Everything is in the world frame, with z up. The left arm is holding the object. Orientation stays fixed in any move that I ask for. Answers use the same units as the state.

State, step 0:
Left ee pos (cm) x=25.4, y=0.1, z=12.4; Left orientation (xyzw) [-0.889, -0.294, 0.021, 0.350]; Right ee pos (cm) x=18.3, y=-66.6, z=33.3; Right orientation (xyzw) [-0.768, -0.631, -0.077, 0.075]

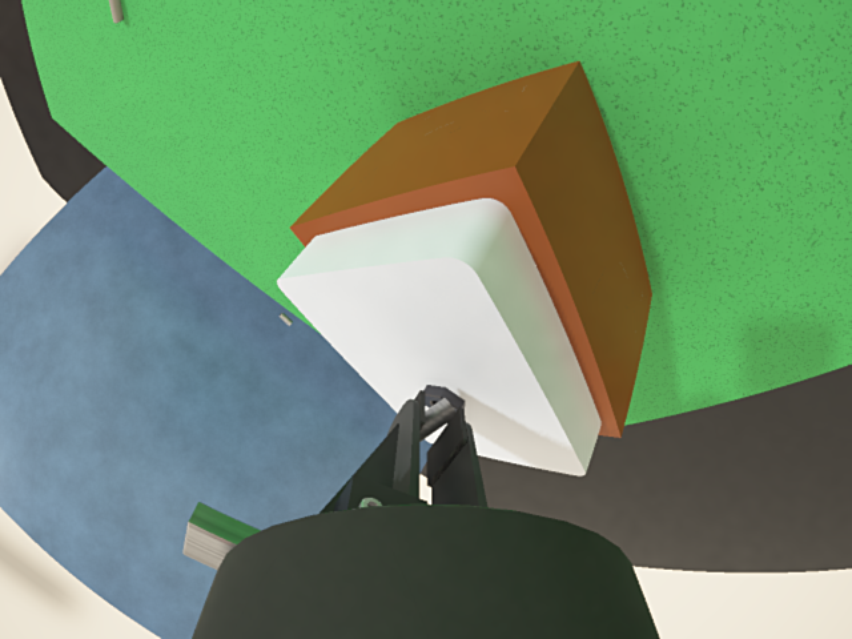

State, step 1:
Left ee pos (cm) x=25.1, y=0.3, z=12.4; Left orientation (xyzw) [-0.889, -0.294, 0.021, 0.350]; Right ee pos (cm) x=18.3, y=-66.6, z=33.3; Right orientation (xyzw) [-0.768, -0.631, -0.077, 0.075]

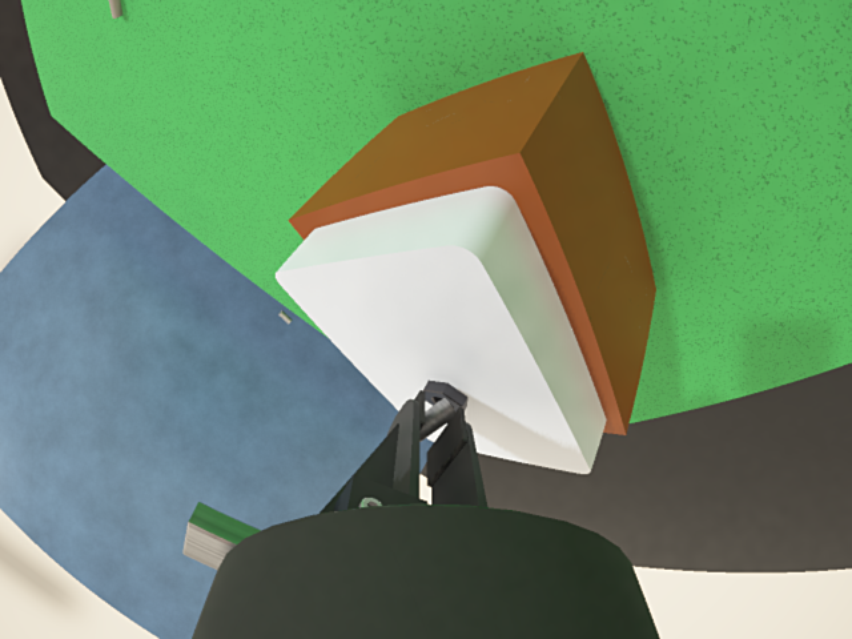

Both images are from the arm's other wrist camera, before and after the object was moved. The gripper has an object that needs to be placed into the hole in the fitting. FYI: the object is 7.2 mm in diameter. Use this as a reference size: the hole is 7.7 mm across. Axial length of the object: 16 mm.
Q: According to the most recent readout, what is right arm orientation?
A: [-0.768, -0.631, -0.077, 0.075]
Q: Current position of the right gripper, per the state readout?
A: x=18.3, y=-66.6, z=33.3
